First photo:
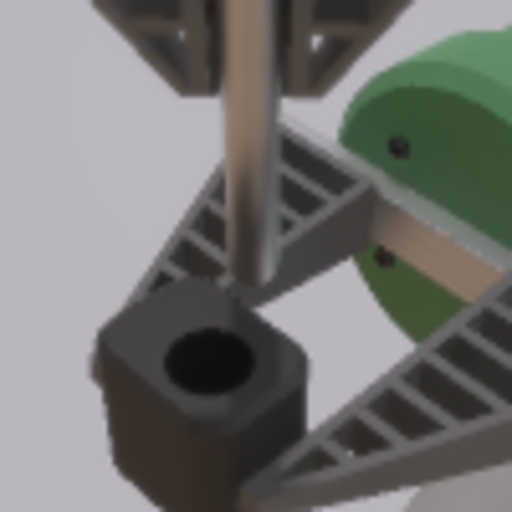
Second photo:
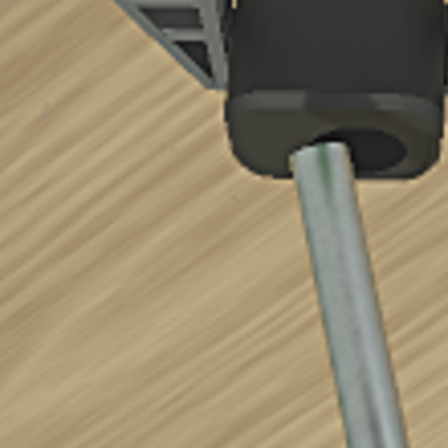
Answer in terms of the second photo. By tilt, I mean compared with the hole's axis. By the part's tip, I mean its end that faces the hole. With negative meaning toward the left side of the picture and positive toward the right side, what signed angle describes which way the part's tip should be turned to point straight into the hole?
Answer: +13.3°
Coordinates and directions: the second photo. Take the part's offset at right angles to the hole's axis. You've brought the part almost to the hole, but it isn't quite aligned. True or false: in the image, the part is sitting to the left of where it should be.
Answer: True
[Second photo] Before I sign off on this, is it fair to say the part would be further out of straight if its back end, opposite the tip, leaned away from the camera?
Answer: Yes
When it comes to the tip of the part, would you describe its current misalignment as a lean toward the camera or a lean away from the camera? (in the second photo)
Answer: Toward
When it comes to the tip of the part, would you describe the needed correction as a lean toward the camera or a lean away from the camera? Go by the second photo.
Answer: Away
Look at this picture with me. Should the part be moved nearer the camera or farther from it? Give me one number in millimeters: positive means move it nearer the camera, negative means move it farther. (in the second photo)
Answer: -14.2 mm
